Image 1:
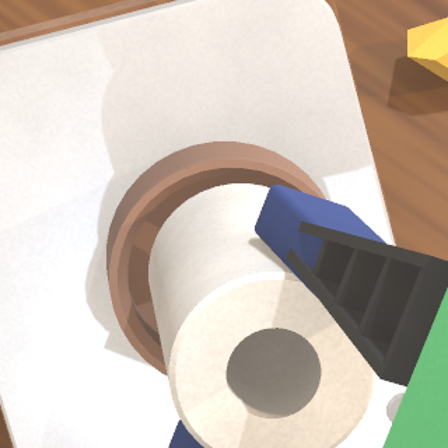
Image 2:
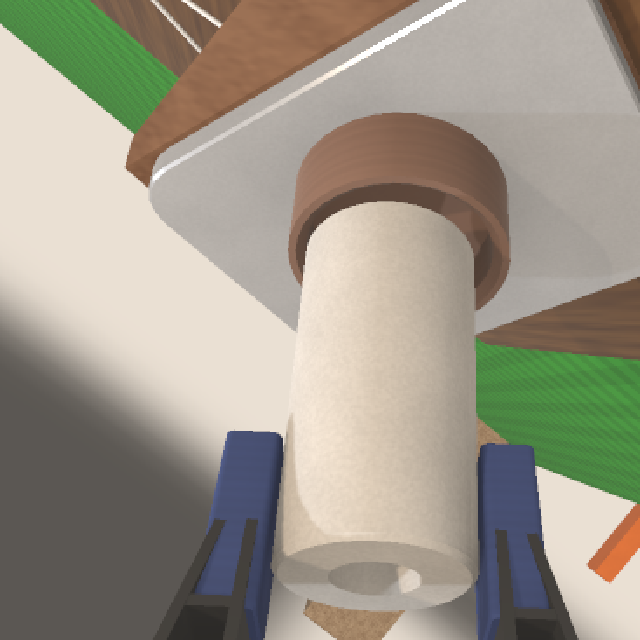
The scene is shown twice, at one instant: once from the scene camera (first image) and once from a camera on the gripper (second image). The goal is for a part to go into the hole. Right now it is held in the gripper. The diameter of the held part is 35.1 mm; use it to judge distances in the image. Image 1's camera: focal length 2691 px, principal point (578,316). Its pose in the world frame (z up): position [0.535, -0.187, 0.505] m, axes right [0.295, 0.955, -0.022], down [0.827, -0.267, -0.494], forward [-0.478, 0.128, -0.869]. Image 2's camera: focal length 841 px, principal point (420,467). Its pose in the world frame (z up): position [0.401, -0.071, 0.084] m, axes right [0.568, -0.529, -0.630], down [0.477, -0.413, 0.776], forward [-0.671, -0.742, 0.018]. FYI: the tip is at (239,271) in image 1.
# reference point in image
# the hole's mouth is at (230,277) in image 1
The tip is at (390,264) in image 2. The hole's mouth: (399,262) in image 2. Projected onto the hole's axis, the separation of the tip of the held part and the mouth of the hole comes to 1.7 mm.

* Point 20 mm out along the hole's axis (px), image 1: (239,303)
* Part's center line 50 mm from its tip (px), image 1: (263,341)
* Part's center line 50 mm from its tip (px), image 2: (380,476)
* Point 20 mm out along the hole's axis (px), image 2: (396,338)
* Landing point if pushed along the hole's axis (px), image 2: (390,258)
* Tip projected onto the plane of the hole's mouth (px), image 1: (239,269)
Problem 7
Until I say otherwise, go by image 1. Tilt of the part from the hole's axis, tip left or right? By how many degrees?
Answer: 0 degrees
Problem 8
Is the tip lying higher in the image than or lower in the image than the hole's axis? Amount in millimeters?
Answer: Higher, 1.4 mm
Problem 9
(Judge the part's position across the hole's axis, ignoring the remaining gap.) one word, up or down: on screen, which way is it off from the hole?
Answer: up
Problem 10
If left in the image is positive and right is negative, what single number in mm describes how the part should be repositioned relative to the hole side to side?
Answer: +1.7 mm
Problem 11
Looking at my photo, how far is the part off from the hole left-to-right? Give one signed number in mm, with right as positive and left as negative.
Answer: +1.7 mm
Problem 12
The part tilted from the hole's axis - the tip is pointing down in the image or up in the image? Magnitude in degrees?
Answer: 0 degrees
